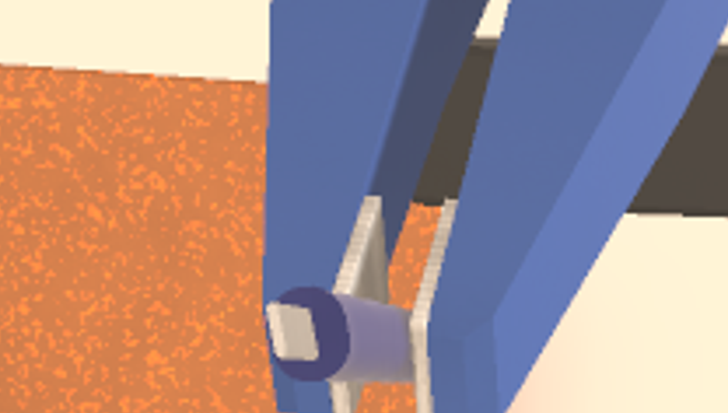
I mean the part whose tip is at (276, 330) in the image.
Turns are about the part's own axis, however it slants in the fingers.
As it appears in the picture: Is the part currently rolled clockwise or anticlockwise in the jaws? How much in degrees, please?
anticlockwise, 14 degrees
